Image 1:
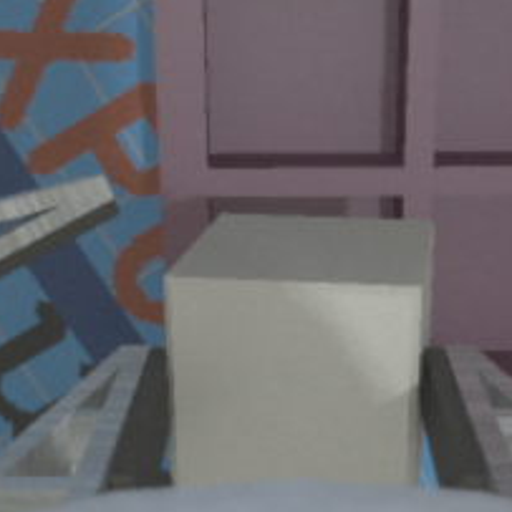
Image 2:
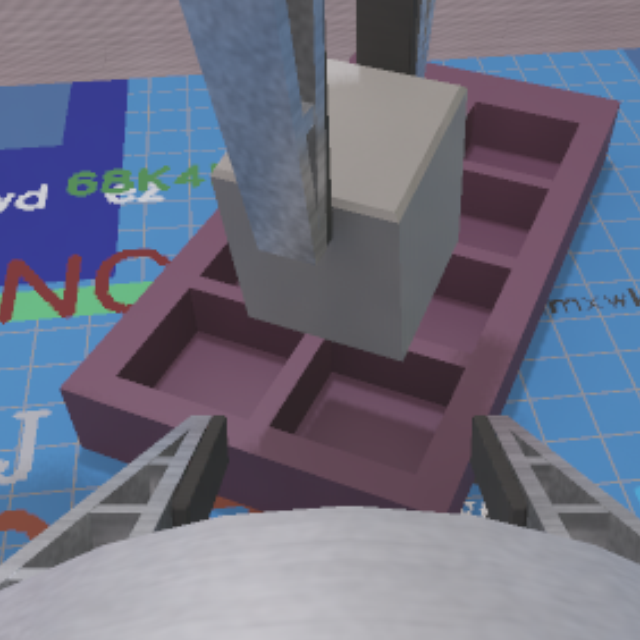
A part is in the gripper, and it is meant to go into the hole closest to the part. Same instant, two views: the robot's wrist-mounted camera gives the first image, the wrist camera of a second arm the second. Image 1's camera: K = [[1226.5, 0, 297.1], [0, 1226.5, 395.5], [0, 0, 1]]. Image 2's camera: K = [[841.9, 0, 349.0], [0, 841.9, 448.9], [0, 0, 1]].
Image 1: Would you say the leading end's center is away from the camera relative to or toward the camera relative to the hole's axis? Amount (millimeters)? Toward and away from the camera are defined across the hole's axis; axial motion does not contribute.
3.5 mm toward
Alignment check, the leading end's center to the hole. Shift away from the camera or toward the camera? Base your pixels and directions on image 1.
Away
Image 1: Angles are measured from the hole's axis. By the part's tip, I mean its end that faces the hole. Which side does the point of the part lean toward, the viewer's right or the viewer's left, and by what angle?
The viewer's right, 10°
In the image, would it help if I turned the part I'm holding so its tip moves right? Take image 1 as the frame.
No
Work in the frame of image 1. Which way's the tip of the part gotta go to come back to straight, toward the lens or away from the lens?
Toward
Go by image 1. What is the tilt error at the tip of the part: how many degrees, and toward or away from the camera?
2° away from the camera
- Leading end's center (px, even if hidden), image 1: (326, 317)
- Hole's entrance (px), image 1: (306, 290)
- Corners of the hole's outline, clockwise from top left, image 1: (208, 197), (403, 195), (397, 378), (213, 380)
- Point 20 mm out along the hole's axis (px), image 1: (312, 332)
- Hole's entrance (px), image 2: (370, 396)
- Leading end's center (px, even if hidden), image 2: (355, 280)
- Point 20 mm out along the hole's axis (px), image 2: (372, 316)
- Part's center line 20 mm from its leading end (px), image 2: (347, 191)
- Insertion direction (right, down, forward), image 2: [0.00, 0.64, 0.77]
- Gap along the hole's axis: 25.6 mm
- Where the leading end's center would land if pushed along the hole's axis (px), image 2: (354, 385)
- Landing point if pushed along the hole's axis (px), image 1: (316, 265)
